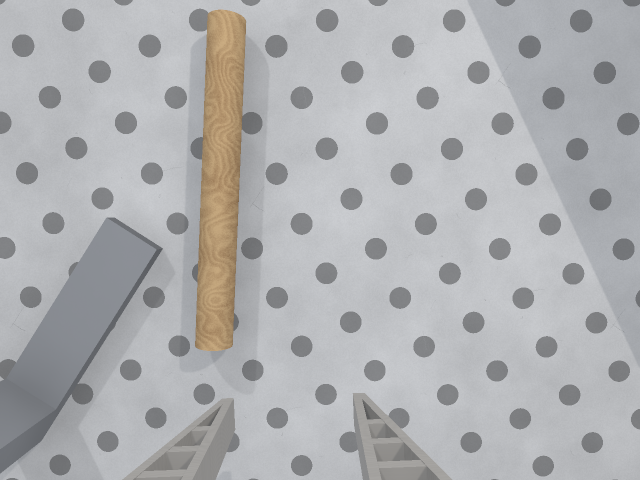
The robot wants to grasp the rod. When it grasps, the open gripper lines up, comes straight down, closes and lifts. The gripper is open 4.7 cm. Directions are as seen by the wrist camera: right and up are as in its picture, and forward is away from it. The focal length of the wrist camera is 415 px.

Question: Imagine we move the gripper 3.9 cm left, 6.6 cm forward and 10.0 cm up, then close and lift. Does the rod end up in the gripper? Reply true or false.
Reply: true

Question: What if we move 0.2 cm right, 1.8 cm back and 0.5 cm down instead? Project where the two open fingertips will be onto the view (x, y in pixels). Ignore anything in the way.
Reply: (230, 451) and (364, 445)
